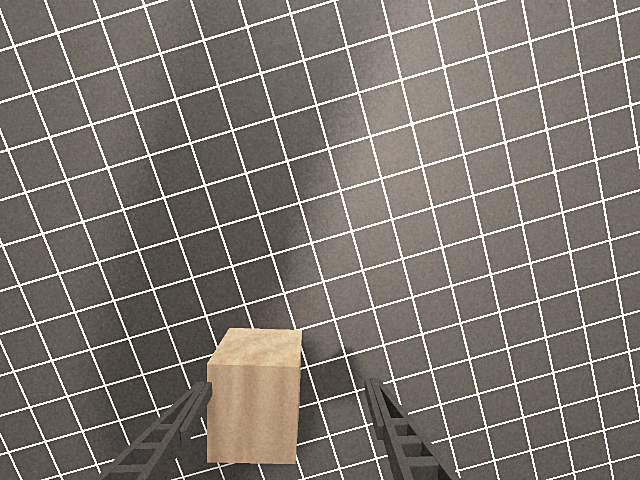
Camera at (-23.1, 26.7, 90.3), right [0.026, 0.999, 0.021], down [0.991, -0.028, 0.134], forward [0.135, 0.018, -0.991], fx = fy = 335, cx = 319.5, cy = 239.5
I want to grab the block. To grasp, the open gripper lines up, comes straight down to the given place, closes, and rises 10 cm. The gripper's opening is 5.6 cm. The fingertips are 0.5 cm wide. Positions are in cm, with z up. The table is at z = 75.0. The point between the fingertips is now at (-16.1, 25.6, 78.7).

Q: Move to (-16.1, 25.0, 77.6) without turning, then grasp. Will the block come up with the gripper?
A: Yes

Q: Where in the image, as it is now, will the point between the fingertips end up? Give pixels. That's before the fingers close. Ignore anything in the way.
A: (275, 371)

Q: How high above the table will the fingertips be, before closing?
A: 2.6 cm

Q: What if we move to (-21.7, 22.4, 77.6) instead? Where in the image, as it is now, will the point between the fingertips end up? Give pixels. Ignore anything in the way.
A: (201, 234)
